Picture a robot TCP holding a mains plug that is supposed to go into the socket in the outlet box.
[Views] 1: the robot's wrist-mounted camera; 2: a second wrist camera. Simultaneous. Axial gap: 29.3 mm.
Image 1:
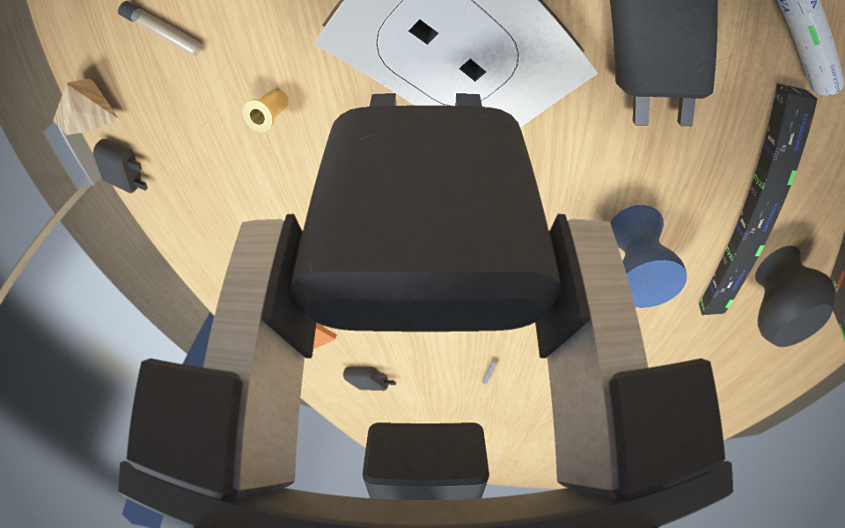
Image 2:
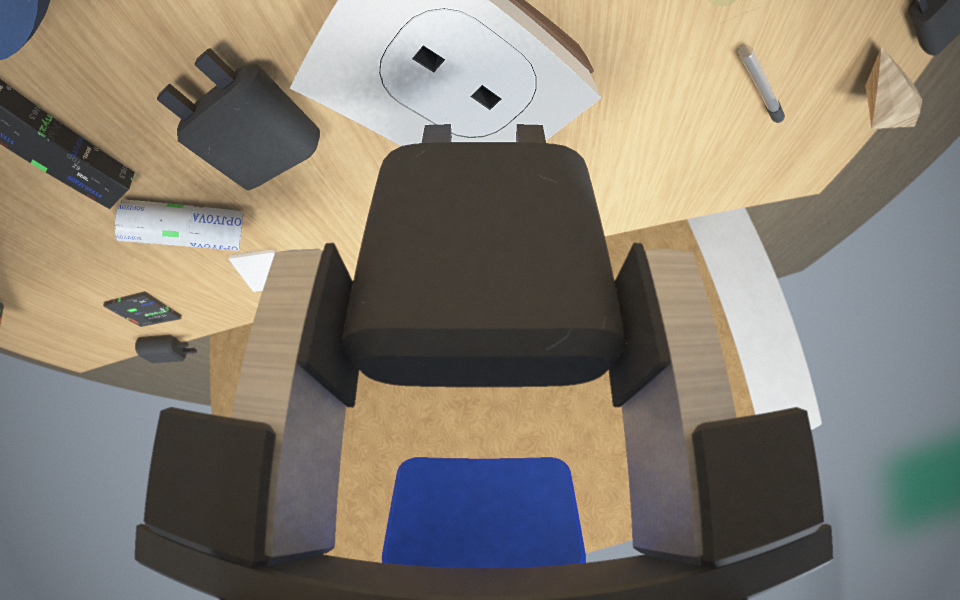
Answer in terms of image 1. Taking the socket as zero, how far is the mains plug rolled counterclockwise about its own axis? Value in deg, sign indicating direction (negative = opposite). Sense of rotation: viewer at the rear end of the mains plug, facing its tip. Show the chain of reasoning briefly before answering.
Across its tip, its midline runs from (372, 99) to (478, 99)
Matched to the socket, that would run from (382, 69) to (463, 125)
So it's rolled about 40° counterclockwise
=> 40
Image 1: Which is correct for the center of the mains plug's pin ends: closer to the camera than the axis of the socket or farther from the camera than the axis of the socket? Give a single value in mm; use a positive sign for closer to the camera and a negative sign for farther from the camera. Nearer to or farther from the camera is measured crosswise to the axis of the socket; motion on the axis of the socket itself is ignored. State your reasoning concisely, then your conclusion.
Image 1: tip at (425, 97), socket at (449, 51)
Image 2: tip at (483, 129), socket at (458, 78)
Let g be the gap along the axis, d the offset away from image 1's camera, and s the offset to the right in image 1
s ≈ -7.7 mm
In image 1 it looks 11.9 mm out along the axis: 0.42 g + 0.91 d + 0.07 s = 11.9
In image 2 it looks 11.9 mm out along the axis: 0.46 g - 0.87 d + 0.19 s = 11.9
Solving: g = 29.3 mm, d = 0.1 mm
=> -0.1
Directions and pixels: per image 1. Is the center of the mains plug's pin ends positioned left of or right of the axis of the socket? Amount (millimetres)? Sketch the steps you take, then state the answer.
Tip at (425, 97), socket at (449, 51)
Gap along the axis ≈ 29.3 mm
Pushed straight in, it lands at (425, 53)
Its miss has a component of 23.4 px left
Scale that way ≈ 3.04 px/mm
Offset = 23.4 / 3.04 = 7.7 mm
=> left, 7.7 mm
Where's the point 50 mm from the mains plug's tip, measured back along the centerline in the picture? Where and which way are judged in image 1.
(425, 259)
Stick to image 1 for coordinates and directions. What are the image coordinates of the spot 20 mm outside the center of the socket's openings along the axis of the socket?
(452, 79)
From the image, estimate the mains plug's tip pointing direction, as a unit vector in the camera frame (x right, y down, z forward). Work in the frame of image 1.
[0.00, -0.86, 0.51]
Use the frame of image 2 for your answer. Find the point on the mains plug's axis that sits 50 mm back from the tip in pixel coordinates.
(483, 311)
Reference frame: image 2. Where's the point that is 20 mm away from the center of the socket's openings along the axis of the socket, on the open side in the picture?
(454, 112)
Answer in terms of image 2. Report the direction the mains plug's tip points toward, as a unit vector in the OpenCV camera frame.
[0.00, -0.86, 0.51]
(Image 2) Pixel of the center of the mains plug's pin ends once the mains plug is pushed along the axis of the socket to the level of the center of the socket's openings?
(483, 75)
